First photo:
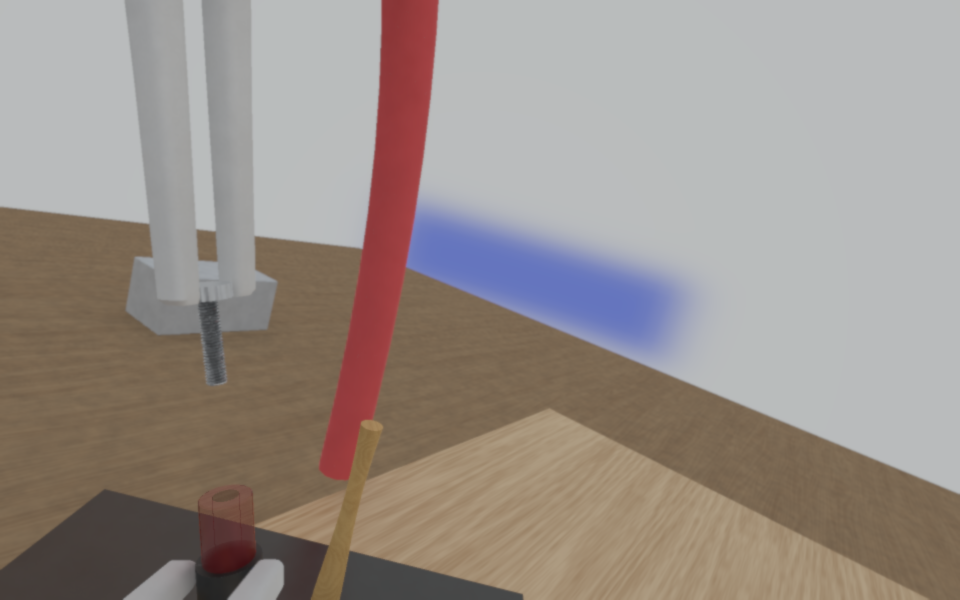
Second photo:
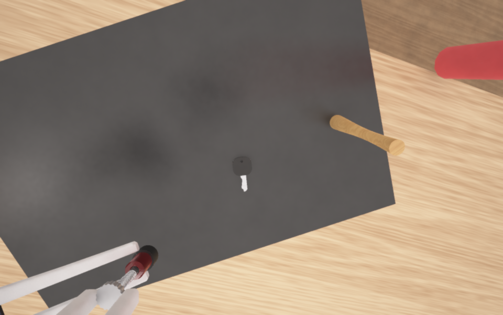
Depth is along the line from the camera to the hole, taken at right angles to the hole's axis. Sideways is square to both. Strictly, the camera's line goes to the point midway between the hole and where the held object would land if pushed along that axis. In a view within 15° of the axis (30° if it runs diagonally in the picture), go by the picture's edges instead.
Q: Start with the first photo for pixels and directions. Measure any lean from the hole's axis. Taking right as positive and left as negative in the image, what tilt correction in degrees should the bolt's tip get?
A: -3°
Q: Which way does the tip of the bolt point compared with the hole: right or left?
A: Right
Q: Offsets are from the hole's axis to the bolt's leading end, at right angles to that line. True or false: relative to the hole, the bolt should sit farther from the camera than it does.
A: False
